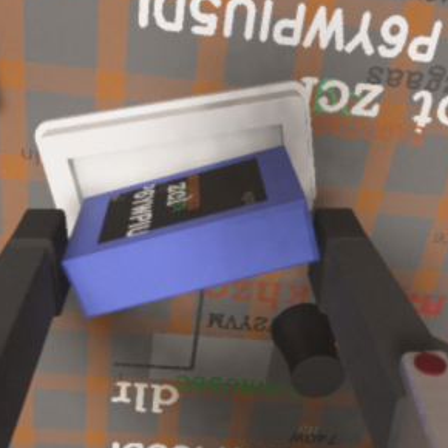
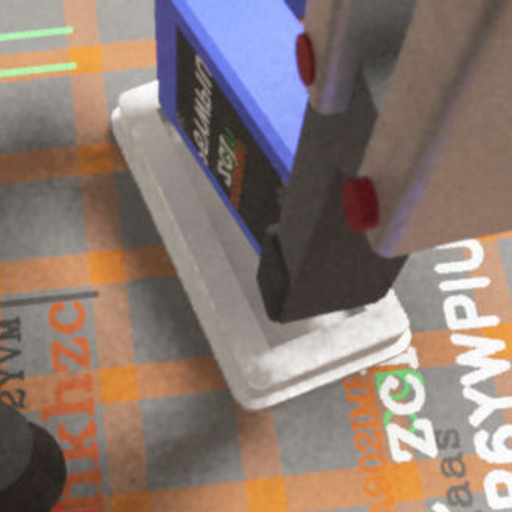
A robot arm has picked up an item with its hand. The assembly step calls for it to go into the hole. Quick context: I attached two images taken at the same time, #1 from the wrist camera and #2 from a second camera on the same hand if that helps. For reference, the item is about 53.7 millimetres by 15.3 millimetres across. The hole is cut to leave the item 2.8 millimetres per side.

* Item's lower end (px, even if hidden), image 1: (190, 195)
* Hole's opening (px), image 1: (180, 176)
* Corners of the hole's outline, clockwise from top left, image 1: (66, 158), (282, 123), (289, 193), (86, 226)
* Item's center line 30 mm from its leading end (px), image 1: (191, 250)
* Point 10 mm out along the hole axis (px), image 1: (180, 190)
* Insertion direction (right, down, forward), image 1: [-0.05, -0.48, 0.88]
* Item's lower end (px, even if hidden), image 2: (259, 191)
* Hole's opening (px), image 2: (257, 205)
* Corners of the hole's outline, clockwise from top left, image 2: (156, 108), (245, 76), (367, 310), (270, 349)
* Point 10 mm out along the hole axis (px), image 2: (261, 179)
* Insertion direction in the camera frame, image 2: [0.02, 0.29, 0.96]
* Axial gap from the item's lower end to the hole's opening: 10.4 mm
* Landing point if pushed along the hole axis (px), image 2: (254, 218)
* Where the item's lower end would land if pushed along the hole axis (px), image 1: (190, 180)
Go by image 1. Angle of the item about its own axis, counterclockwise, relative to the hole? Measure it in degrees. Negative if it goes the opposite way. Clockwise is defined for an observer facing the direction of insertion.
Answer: 6.5
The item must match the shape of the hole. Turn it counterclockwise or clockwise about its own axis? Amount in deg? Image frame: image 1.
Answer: Clockwise, 6.5°
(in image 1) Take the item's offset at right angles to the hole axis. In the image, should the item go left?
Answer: Yes
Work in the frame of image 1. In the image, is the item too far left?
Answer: No
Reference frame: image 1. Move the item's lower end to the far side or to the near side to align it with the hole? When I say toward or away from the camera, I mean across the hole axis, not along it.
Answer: Near side
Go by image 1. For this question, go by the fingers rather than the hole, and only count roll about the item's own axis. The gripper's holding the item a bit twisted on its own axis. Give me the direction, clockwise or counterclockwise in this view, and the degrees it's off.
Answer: Counterclockwise, 15.9°
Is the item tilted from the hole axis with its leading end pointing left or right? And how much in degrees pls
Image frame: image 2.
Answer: Right, 0.6°
